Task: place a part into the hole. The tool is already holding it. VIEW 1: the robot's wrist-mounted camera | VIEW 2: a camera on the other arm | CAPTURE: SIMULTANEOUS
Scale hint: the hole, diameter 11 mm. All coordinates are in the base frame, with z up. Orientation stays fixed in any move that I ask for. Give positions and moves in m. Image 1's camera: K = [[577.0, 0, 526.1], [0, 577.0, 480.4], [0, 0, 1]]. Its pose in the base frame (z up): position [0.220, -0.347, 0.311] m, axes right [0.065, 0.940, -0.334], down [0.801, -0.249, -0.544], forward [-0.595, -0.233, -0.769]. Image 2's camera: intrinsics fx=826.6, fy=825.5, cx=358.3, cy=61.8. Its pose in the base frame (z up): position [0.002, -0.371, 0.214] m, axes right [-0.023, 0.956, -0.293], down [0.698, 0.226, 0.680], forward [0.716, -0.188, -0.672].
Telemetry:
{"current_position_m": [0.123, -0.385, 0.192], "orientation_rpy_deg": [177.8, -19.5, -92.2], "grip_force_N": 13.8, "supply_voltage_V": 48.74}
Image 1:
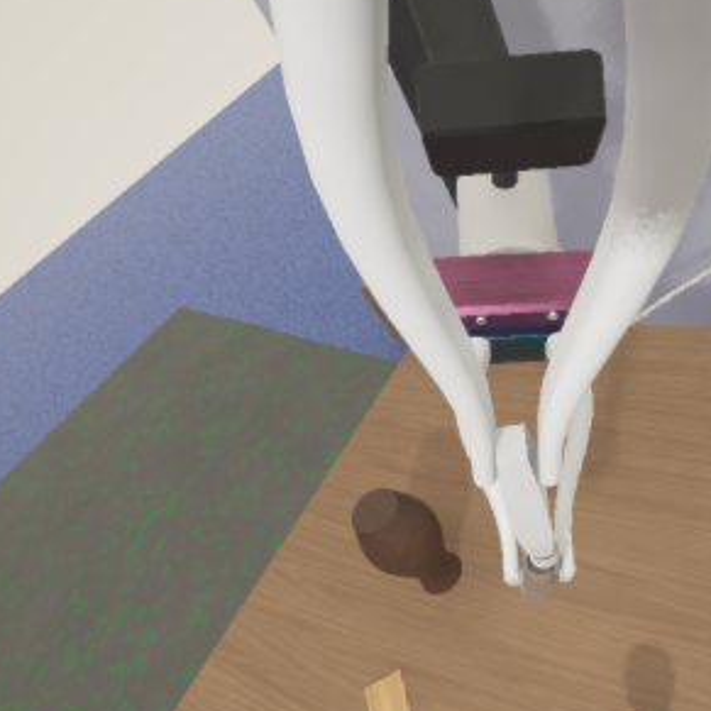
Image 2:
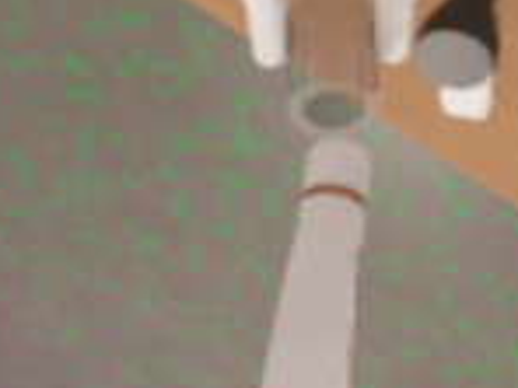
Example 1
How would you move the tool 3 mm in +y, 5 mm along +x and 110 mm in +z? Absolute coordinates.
[0.128, -0.382, 0.302]
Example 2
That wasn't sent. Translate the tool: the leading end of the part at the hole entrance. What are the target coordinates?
[0.121, -0.389, 0.185]
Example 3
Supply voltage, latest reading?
48.74 V
